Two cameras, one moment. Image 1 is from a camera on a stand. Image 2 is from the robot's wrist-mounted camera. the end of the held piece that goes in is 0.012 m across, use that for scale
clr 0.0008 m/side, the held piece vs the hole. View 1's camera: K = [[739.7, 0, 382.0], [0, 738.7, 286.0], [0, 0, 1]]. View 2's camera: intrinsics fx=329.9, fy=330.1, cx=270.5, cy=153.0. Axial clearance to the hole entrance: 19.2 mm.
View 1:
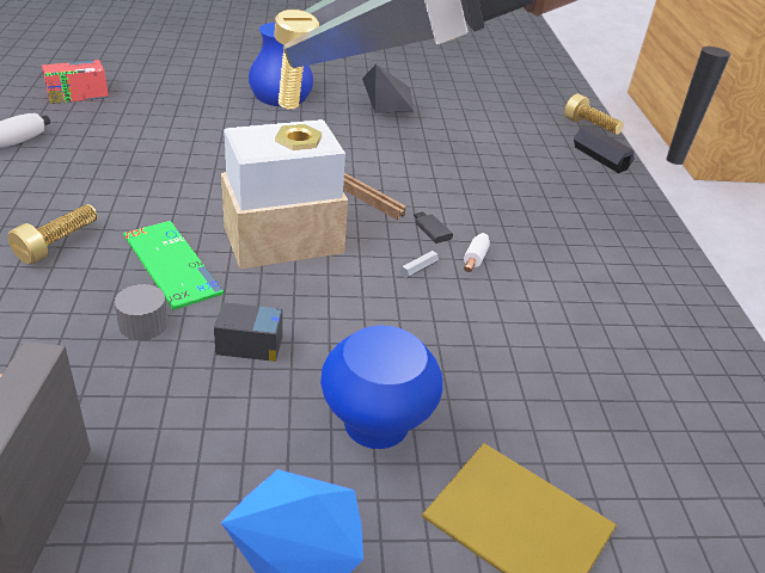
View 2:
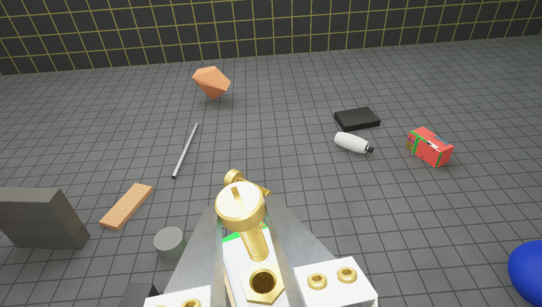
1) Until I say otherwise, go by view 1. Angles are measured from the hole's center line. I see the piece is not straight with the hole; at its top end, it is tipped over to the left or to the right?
It is tipped to the right.
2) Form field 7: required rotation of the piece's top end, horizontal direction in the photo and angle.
Left, 5°
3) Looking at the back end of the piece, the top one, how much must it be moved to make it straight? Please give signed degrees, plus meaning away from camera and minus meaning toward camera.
+7°
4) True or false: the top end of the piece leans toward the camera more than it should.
True
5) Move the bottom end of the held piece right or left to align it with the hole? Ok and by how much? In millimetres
6.1 mm right
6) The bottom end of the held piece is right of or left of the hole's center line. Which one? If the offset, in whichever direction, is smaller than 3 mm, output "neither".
Left
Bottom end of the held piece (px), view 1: (288, 103)
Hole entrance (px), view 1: (298, 134)
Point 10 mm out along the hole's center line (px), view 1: (299, 118)
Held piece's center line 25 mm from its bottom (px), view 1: (292, 64)
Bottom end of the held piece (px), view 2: (259, 253)
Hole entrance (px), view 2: (262, 280)
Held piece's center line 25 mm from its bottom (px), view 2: (249, 229)
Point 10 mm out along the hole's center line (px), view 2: (261, 271)
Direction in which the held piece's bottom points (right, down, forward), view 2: [0.17, 0.70, 0.70]
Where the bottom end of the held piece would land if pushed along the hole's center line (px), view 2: (261, 271)
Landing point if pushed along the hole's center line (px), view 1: (288, 134)
